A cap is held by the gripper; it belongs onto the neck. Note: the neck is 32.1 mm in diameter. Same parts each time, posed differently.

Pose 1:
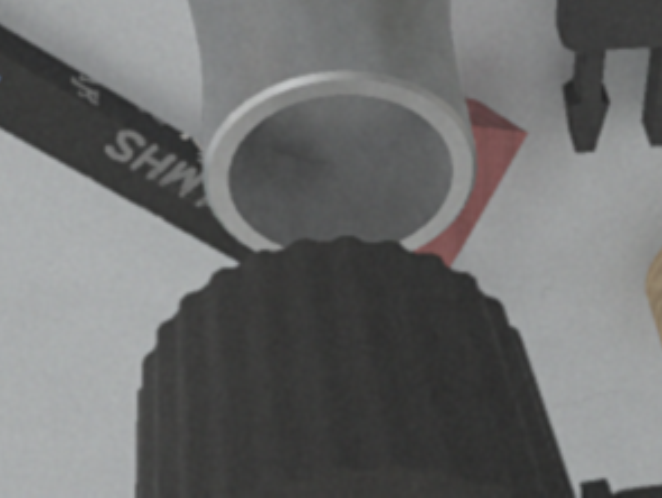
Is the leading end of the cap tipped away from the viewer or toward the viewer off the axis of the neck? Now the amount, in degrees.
11.4° away
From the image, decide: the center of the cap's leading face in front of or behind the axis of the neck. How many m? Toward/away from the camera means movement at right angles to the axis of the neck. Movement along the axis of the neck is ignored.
0.0023 m in front

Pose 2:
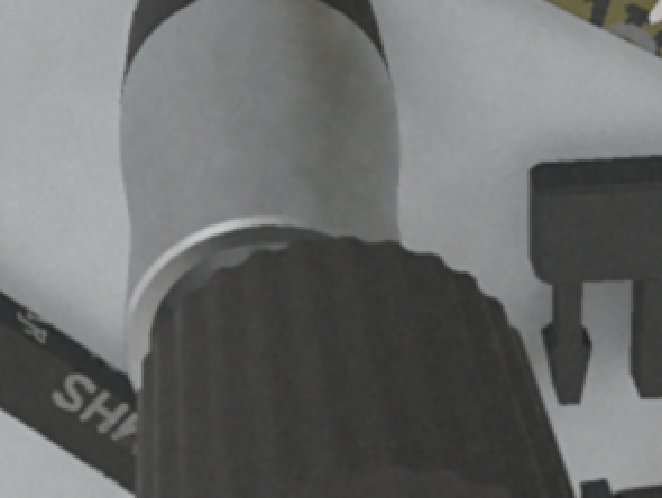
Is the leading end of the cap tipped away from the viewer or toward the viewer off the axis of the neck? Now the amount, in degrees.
2.7° toward
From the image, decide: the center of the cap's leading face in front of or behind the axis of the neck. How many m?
0.0027 m in front

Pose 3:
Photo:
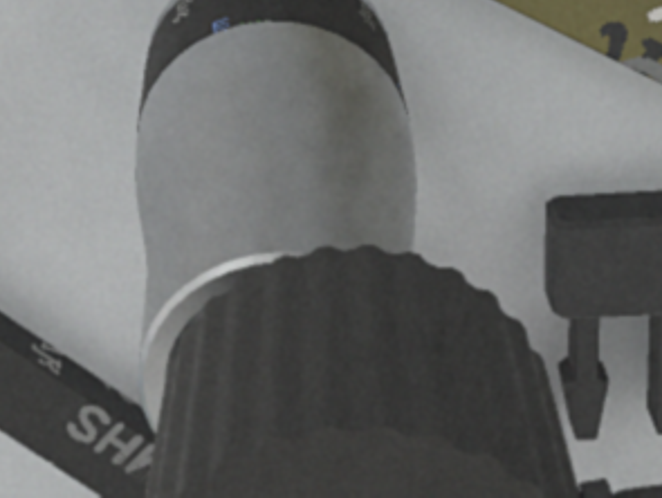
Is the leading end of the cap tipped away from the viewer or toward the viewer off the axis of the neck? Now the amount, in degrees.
4.5° away
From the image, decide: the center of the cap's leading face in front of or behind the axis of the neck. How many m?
0.0033 m in front

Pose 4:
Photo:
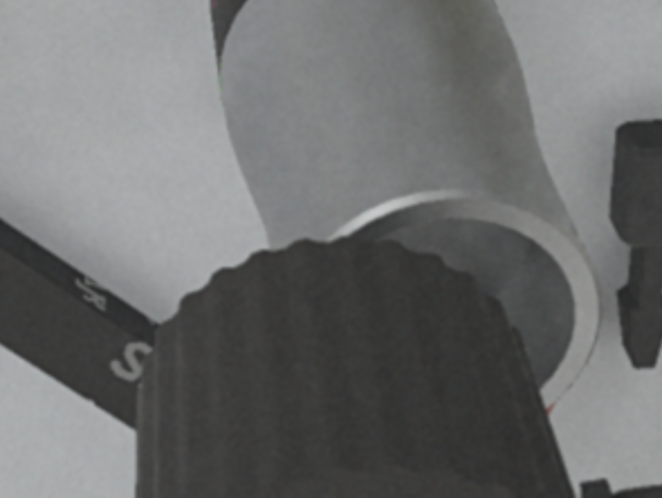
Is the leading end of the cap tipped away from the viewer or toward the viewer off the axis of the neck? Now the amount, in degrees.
0.0°
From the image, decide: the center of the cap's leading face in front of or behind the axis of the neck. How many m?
0.0022 m behind

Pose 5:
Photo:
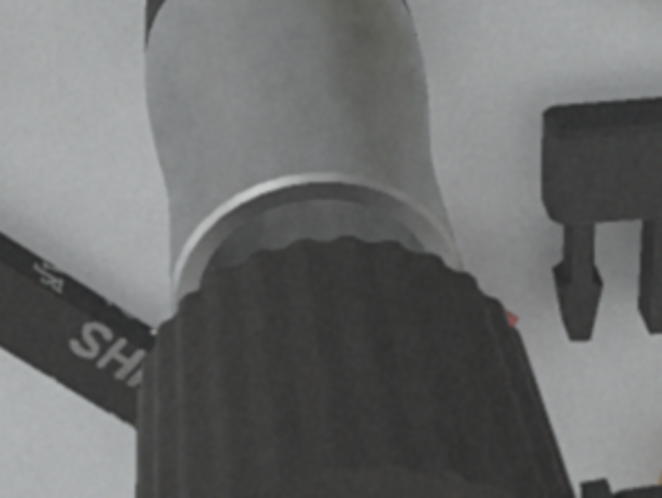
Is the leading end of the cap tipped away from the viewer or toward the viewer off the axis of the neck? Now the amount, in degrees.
0.0°
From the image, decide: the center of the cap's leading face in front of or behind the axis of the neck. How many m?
0.0000 m
